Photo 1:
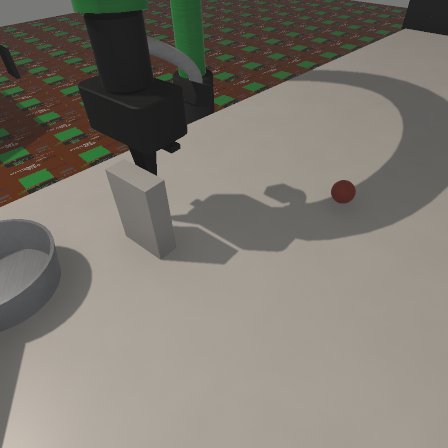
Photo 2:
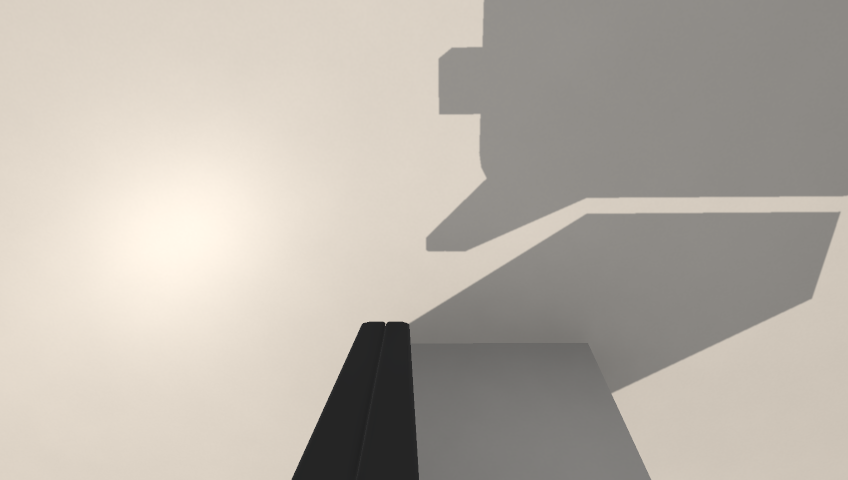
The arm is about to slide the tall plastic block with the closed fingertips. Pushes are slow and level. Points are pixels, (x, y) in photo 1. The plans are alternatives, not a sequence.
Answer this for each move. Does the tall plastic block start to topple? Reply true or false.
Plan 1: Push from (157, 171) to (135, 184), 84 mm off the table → true
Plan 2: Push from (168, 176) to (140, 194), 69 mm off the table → true
